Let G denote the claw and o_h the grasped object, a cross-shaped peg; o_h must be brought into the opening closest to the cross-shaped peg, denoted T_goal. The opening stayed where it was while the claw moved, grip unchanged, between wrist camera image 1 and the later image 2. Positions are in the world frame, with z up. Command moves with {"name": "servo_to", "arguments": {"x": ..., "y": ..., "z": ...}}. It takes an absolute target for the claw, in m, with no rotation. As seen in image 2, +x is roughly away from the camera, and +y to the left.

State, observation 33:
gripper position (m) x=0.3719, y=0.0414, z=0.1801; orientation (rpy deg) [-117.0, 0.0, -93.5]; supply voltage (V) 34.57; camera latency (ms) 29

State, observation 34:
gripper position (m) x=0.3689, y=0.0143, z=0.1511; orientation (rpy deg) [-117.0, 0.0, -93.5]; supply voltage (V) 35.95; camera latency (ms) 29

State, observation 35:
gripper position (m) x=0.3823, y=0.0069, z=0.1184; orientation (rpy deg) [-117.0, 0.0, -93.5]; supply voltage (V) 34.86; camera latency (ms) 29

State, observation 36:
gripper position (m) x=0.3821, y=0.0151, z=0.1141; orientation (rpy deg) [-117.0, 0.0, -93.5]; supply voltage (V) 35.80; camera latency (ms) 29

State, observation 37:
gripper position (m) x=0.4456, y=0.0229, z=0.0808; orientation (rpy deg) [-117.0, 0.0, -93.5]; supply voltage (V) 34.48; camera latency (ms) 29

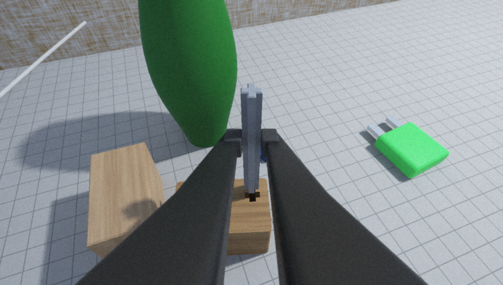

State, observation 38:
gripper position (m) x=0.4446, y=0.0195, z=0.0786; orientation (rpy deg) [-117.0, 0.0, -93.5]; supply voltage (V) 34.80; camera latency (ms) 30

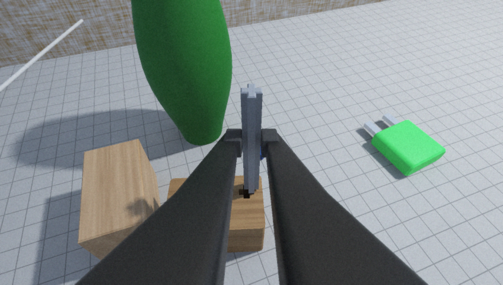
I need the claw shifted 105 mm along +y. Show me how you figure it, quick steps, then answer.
Now at x=0.4446, y=0.0195, z=0.0786
Move by x=0.0000, y=0.1050, z=0.0000
x: 0.4446 + 0.0000 = 0.4446
y: 0.0195 + 0.1050 = 0.1245
z: 0.0786 + 0.0000 = 0.0786
=> {"name": "servo_to", "arguments": {"x": 0.4446, "y": 0.1245, "z": 0.0786}}
